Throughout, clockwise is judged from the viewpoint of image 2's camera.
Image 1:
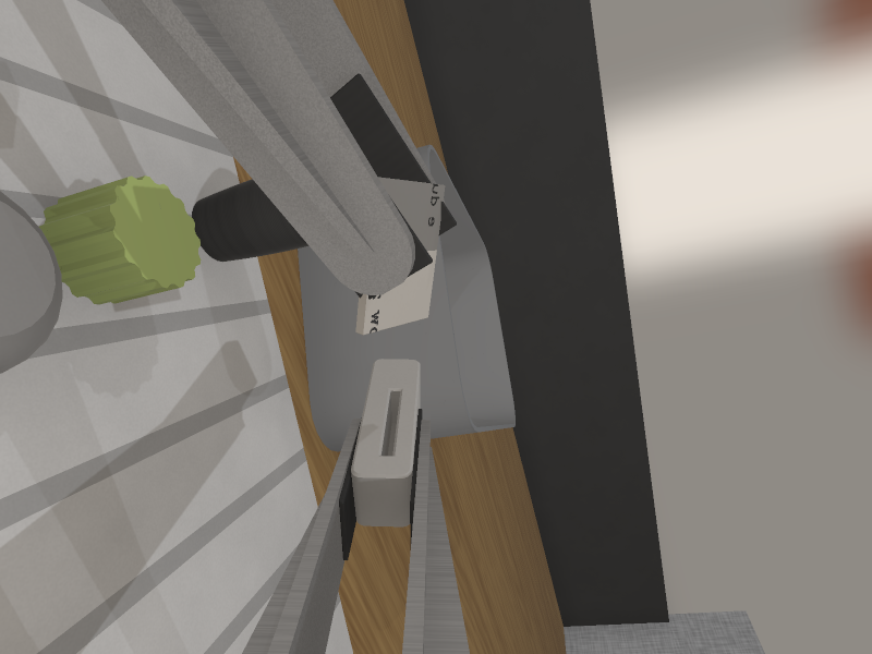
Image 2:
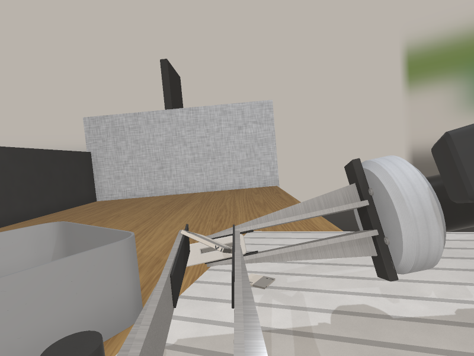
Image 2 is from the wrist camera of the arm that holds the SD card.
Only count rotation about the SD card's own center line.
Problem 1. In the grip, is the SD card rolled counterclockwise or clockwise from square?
clockwise
